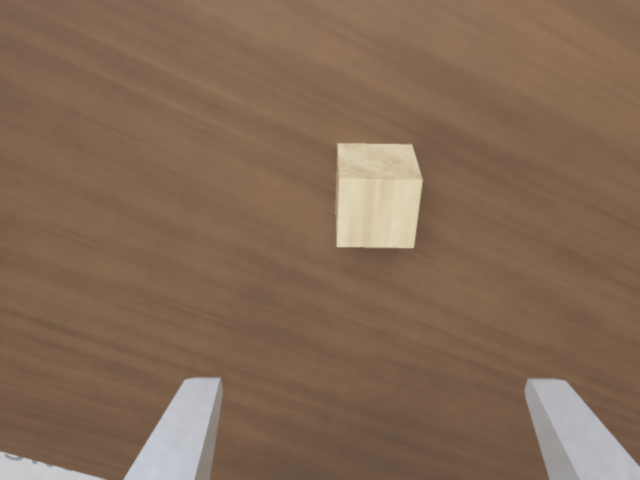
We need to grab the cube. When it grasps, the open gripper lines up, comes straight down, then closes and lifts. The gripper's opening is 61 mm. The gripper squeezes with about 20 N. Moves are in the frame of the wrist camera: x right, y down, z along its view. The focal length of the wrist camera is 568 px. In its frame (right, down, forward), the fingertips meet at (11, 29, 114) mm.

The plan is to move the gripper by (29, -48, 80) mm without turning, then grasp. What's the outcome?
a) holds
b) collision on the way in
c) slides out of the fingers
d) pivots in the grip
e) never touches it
b

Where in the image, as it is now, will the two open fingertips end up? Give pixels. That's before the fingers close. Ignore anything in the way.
(348, 184) and (527, 184)

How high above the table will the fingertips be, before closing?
17 mm
